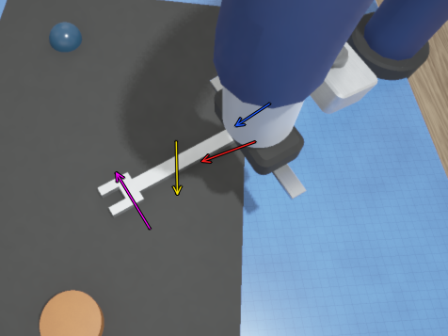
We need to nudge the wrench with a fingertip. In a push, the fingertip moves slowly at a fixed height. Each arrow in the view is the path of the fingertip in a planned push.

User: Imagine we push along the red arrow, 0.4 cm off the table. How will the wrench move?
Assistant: It slides along with almost no turn.
